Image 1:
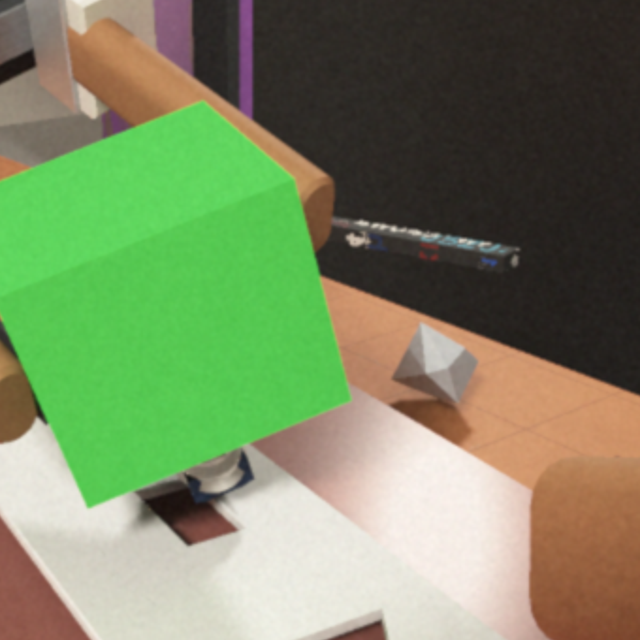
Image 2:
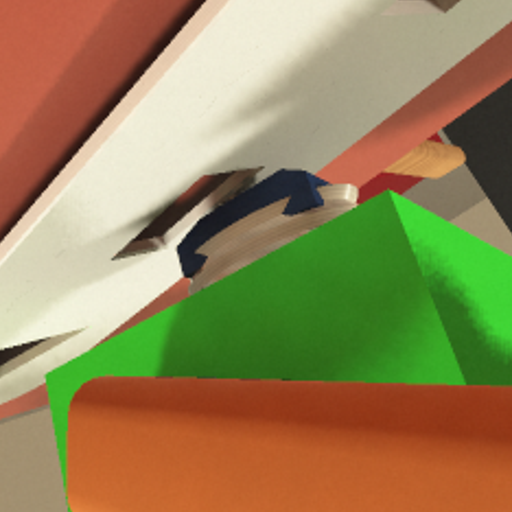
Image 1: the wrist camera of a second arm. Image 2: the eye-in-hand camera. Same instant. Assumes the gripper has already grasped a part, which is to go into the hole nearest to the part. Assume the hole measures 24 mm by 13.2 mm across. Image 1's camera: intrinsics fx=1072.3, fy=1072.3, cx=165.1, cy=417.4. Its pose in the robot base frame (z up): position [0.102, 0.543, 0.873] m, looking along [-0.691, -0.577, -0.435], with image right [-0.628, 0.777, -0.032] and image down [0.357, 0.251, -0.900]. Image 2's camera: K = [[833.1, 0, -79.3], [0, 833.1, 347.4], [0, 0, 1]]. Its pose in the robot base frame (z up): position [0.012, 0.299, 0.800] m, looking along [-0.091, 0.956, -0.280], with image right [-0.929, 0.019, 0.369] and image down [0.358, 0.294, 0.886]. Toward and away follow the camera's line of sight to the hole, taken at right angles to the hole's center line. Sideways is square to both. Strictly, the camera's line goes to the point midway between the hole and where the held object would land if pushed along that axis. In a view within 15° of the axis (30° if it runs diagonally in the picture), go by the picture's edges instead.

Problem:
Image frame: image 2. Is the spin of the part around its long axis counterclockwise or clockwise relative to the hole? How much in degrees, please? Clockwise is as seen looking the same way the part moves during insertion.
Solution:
clockwise, 14 degrees
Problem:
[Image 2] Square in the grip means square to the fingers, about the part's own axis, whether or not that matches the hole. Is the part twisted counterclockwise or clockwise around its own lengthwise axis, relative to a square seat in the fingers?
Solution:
clockwise
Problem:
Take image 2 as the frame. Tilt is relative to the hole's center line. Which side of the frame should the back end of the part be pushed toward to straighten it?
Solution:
Right
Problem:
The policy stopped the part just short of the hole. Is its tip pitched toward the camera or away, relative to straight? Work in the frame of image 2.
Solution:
Its tip is pitched away from the camera.
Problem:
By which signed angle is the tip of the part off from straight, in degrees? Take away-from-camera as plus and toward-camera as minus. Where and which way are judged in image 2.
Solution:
+14°
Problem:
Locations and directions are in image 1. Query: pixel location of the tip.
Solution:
x=214, y=475
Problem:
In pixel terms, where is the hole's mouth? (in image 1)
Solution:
x=189, y=508
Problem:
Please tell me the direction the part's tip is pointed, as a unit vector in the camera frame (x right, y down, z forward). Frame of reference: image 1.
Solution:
[0.30, 0.79, 0.53]
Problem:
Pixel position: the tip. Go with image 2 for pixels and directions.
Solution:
x=254, y=201
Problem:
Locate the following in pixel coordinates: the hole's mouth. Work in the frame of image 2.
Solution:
x=183, y=215
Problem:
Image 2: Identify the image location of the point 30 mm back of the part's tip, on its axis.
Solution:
x=307, y=371
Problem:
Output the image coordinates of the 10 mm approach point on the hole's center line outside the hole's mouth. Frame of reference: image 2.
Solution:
x=211, y=268
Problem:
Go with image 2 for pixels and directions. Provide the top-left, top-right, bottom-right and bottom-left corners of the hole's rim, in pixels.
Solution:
x=112, y=259, x=202, y=177, x=261, y=168, x=167, y=247
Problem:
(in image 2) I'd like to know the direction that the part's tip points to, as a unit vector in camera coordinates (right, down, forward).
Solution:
[-0.10, -0.91, 0.41]
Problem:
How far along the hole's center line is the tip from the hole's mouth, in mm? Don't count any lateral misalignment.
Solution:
3 mm
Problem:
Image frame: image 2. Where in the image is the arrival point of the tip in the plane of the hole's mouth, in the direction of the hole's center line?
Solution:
x=246, y=188
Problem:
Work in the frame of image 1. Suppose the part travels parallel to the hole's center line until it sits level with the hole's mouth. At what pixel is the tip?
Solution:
x=214, y=485
